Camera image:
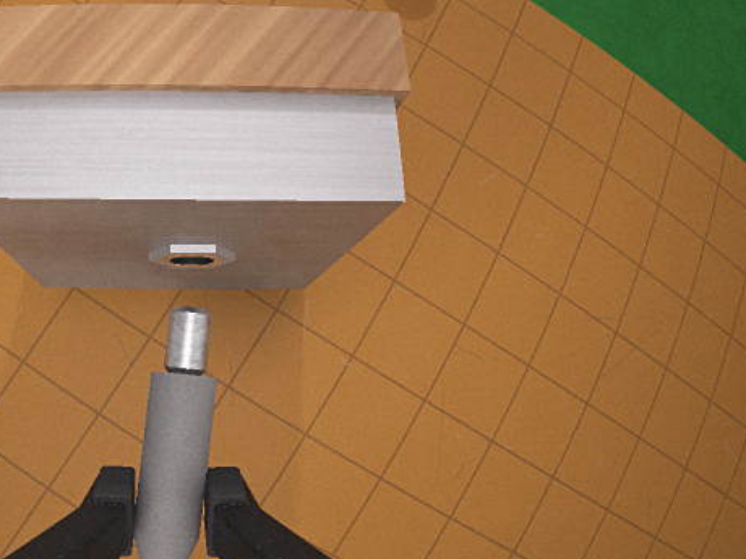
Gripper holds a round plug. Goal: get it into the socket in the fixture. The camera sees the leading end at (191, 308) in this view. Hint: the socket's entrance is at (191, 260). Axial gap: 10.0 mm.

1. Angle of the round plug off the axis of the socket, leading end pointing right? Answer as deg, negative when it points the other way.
6
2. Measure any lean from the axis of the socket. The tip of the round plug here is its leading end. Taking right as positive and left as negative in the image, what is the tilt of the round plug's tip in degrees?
6°
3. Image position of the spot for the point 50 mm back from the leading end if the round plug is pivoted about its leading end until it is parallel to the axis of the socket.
(189, 546)
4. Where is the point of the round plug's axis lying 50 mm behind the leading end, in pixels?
(164, 545)
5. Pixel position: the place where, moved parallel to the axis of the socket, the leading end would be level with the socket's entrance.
(191, 261)
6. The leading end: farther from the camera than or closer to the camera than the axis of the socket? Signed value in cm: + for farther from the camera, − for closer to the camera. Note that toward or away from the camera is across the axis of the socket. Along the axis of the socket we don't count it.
0.11
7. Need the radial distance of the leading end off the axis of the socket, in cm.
0.11 cm
